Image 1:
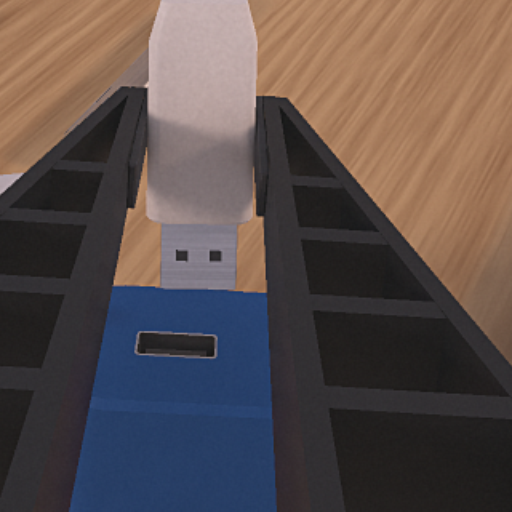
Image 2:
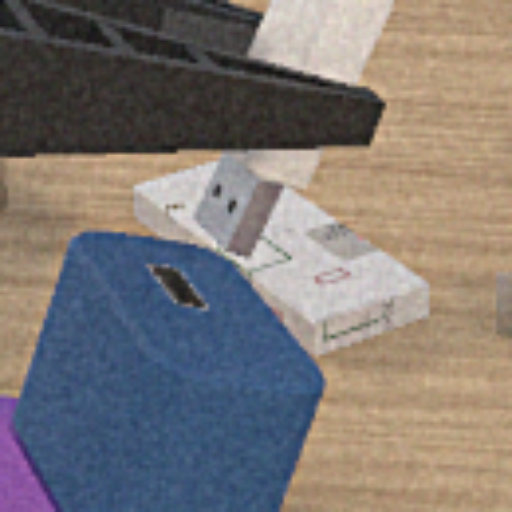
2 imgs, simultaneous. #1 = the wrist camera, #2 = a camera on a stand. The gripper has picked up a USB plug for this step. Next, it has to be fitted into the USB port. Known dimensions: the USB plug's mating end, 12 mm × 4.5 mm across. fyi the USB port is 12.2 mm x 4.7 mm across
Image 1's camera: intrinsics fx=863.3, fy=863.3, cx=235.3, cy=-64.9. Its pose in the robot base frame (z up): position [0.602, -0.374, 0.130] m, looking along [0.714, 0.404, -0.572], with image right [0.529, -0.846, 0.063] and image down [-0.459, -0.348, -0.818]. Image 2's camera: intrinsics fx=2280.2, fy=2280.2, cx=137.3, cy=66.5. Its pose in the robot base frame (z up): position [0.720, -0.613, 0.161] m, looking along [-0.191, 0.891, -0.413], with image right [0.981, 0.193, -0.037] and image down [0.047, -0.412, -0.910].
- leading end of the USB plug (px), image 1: (198, 283)
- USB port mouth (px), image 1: (176, 344)
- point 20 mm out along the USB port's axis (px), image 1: (182, 234)
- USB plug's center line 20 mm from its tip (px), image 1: (201, 162)
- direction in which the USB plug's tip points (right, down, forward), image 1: [-0.03, 0.99, 0.11]
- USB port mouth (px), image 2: (177, 286)
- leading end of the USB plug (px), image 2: (221, 238)
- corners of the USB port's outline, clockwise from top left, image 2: (148, 265), (176, 269), (207, 308), (177, 304)
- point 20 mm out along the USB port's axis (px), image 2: (220, 160)
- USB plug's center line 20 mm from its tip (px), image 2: (280, 112)
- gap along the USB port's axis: 9.6 mm
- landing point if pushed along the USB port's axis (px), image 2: (200, 297)
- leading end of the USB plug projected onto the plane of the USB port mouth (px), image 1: (195, 334)
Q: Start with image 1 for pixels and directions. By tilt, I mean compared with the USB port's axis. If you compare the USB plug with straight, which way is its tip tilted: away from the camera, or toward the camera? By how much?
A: Toward the camera, 8 degrees
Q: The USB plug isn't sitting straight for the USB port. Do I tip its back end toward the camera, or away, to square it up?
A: Toward
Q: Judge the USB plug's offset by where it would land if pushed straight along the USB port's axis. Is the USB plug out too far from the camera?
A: Yes
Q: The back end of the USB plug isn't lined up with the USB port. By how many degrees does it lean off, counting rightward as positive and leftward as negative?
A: -2°
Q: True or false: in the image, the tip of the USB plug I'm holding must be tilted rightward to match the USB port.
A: False
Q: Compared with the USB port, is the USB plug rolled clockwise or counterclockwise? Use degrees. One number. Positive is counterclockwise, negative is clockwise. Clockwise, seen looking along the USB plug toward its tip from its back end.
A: 0
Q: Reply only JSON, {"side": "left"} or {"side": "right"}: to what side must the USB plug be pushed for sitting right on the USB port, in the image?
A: {"side": "left"}
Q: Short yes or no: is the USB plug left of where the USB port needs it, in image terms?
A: No
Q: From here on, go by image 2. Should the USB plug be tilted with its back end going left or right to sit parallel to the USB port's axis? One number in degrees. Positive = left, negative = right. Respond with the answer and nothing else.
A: 6
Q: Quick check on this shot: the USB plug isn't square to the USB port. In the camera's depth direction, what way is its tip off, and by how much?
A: Toward the camera, 6°
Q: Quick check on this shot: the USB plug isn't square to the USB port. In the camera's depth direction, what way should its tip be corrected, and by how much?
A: Away from the camera, 6°
